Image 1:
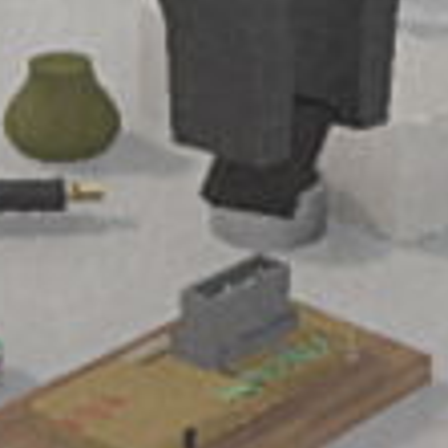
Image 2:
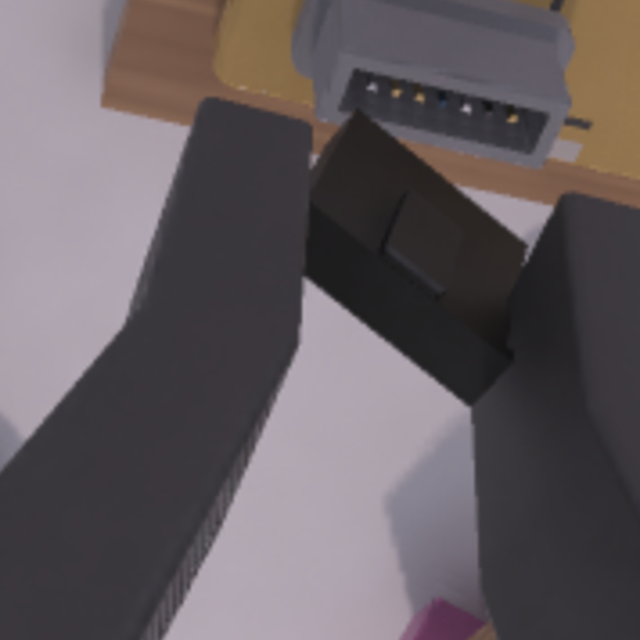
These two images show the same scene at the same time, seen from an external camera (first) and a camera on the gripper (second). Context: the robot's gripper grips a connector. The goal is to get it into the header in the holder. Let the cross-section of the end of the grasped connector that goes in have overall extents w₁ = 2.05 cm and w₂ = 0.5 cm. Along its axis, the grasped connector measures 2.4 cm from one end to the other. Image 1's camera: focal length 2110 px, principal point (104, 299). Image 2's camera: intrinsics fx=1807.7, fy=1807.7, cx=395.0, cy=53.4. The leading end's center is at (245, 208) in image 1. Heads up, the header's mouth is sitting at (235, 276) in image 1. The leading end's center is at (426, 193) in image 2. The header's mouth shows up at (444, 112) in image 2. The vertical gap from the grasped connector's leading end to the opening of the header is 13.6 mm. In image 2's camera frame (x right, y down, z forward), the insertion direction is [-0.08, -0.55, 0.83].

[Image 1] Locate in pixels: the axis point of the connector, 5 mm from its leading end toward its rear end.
(254, 186)
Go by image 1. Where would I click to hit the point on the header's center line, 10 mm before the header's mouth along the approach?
(236, 231)
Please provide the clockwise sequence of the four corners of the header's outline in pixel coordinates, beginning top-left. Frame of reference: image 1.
(190, 289), (258, 256), (279, 264), (211, 298)
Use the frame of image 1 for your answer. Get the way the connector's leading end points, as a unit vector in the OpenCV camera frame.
[-0.35, 0.87, 0.34]
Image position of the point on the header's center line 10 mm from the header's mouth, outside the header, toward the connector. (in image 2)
(455, 173)
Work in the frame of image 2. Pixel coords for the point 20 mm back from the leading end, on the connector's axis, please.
(394, 280)
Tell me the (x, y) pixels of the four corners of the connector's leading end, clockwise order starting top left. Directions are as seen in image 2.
(357, 106), (528, 243), (494, 280), (325, 144)
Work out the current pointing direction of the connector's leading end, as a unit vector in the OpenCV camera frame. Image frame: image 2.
[0.15, -0.29, 0.95]
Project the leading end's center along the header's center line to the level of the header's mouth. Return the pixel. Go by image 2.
(413, 109)
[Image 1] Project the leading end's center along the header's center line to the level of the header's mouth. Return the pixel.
(243, 270)
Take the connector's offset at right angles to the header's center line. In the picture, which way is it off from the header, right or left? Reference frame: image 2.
left
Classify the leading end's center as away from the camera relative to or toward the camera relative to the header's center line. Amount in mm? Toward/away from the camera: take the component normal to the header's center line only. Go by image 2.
toward, 1.0 mm
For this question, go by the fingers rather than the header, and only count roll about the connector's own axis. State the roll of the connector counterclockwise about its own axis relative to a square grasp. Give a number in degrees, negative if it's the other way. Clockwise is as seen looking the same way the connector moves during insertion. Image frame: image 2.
-20
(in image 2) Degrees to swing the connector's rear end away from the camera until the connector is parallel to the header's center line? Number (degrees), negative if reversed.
19
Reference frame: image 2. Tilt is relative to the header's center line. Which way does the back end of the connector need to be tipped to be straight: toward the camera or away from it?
The back end needs to be tipped away from the camera.
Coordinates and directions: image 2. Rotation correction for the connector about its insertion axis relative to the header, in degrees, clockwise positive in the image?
-19
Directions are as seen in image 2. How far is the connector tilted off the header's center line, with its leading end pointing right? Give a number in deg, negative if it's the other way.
11
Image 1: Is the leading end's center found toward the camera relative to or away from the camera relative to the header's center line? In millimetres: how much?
away, 2.7 mm
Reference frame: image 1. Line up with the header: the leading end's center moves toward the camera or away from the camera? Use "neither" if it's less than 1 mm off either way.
toward
